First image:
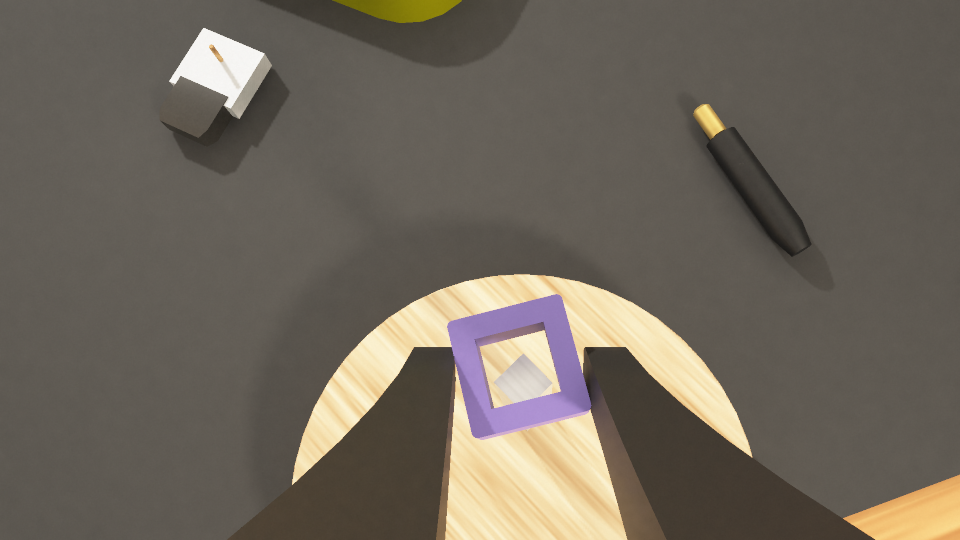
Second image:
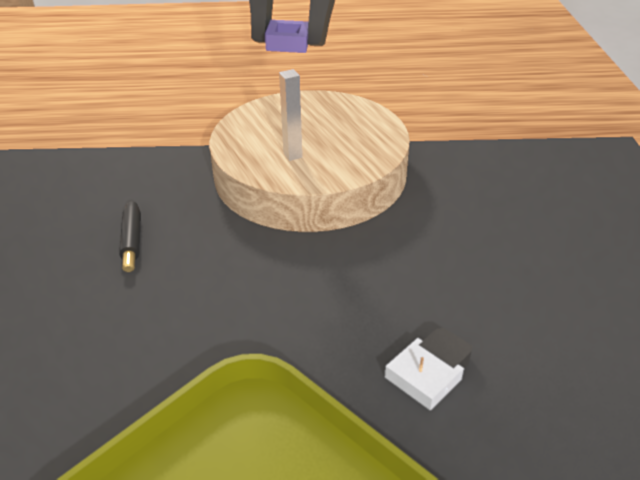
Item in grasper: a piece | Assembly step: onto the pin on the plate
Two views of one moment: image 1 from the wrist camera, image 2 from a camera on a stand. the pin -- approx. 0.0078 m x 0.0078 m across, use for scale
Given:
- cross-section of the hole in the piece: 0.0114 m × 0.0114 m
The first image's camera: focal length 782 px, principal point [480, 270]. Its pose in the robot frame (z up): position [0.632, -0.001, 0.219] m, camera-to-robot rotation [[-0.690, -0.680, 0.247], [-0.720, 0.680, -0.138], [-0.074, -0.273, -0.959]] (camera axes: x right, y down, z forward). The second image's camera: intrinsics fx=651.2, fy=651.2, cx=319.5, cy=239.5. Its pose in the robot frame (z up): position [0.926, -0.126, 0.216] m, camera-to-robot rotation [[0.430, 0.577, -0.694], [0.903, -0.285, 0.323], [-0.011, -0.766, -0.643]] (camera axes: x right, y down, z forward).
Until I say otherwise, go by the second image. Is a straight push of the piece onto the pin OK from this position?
No. Turn the piece 30 deg anticlockwise, as seen from its rear end. Then push it straight on.
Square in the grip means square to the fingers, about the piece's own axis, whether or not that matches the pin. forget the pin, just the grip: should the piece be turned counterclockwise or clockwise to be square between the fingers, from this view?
clockwise
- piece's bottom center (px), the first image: [520, 371]
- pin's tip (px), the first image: [523, 382]
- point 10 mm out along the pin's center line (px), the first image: [521, 374]
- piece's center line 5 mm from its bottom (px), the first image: [518, 367]
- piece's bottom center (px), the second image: [288, 44]
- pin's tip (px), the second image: [289, 73]
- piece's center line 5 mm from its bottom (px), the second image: [288, 34]
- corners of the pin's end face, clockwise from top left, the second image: [278, 72], [293, 69], [299, 75], [285, 78]
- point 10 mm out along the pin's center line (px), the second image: [288, 54]
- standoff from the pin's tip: 15 mm
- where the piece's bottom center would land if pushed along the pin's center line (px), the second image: [289, 73]
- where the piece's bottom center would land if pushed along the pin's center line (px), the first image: [522, 383]
